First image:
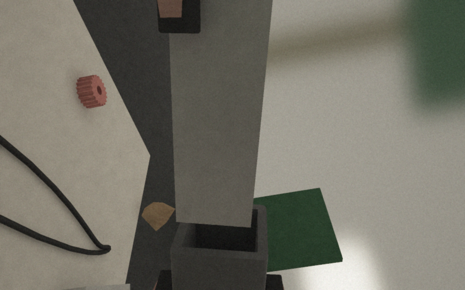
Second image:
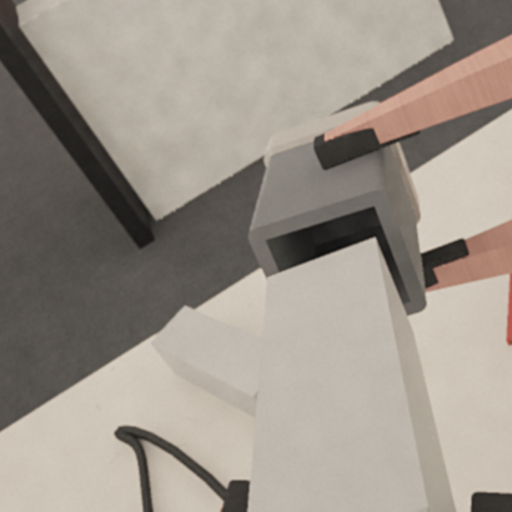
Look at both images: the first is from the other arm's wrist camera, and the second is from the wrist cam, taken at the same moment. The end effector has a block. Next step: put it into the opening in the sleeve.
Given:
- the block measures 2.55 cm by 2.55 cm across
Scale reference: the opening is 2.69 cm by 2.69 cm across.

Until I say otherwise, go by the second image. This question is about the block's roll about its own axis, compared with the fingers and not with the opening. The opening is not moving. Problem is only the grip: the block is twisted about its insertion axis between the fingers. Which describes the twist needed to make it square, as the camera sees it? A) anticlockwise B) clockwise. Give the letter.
B

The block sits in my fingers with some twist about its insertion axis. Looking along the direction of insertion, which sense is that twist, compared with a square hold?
Counterclockwise

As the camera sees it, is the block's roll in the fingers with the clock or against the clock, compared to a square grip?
against the clock

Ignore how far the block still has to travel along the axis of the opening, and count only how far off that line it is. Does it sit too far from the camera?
Yes.

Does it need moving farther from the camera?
No.

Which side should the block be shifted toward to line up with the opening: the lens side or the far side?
the lens side

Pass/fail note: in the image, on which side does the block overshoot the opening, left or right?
Right

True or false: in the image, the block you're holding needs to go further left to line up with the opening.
True

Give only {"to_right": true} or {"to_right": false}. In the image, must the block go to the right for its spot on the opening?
{"to_right": false}

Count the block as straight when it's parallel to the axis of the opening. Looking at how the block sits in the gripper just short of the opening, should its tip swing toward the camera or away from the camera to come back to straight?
Its tip should swing 3° toward the camera.

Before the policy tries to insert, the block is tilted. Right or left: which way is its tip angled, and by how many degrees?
Left, 4 degrees

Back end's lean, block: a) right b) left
a
